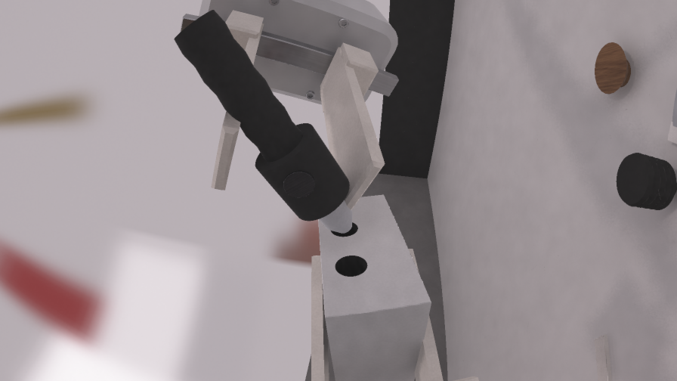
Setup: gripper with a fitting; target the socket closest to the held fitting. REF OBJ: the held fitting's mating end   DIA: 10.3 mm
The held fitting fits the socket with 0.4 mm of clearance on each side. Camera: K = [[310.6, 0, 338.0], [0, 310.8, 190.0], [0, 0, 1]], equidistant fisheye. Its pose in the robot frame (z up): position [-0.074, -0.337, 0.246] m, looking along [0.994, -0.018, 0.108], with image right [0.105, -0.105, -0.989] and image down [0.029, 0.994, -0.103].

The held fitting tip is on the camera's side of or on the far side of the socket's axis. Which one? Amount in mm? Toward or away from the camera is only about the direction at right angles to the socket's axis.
far side, 6 mm

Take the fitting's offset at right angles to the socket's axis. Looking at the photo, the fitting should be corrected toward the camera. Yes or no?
Yes

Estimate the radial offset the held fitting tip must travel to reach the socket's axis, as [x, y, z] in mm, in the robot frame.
[-4.9, 2.5, -2.0]

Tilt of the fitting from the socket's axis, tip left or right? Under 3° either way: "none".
right

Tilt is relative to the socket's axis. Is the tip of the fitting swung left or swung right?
It's swung right.

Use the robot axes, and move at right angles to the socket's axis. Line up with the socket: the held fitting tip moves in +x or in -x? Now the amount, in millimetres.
-x, 5 mm

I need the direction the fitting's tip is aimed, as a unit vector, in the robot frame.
[0.64, 0.61, -0.47]

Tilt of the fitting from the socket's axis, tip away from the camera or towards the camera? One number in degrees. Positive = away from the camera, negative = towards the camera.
12.5

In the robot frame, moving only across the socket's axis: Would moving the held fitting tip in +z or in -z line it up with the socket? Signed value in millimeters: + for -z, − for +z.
2

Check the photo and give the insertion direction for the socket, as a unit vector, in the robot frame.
[0.49, 0.87, -0.11]

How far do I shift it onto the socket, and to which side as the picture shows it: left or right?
1 mm to the right

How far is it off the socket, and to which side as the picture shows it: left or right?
1 mm to the left
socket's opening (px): [351, 265]
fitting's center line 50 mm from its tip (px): [254, 107]
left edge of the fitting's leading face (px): [338, 229]
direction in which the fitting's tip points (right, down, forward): [0.47, 0.67, 0.57]
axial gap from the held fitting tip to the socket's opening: 12 mm
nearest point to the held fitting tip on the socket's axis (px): [349, 236]
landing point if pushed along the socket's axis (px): [347, 255]
